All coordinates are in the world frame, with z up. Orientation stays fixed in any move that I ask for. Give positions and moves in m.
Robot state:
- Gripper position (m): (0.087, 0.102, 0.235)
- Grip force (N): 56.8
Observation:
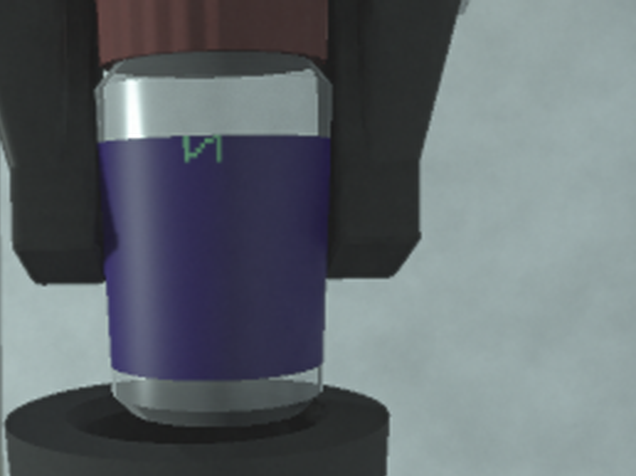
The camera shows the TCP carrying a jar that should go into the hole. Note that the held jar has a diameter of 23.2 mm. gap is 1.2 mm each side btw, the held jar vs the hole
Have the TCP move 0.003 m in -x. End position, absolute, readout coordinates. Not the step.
(0.084, 0.102, 0.235)
